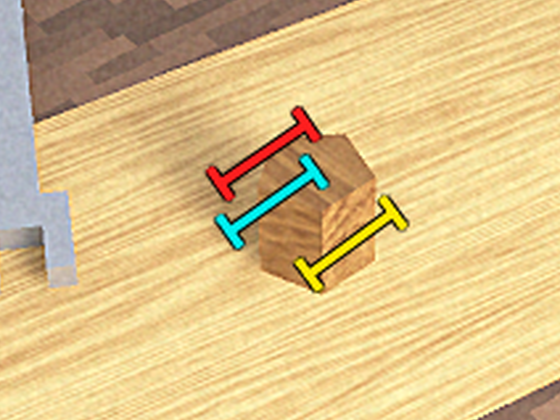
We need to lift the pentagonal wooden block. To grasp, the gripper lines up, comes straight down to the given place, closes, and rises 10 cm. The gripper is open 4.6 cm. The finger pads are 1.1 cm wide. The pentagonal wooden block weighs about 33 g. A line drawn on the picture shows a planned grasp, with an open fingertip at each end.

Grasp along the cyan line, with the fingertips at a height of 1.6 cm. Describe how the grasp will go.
It slips out as the fingers close.
